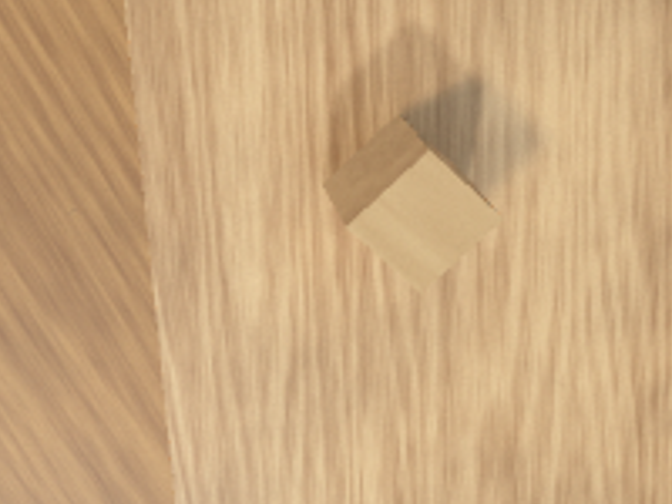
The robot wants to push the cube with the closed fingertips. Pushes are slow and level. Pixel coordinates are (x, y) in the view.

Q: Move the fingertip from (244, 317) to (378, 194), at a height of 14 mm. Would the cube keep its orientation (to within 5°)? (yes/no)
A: no
